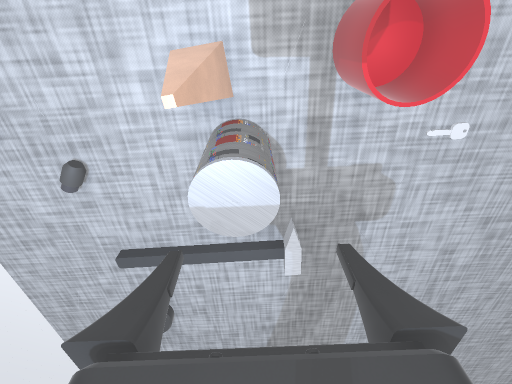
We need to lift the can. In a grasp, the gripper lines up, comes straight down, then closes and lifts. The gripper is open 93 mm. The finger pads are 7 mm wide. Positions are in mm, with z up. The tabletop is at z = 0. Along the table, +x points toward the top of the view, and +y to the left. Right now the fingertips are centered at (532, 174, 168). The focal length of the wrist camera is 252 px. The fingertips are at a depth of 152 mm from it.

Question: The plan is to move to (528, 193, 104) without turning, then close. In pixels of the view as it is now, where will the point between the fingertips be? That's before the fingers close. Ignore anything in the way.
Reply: (233, 198)

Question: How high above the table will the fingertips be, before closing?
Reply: 104 mm

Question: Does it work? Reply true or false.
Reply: true

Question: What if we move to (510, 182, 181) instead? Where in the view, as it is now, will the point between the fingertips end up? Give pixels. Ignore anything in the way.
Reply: (247, 293)

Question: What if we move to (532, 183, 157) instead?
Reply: (244, 239)

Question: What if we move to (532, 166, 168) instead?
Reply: (272, 250)

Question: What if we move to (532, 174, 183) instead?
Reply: (260, 271)
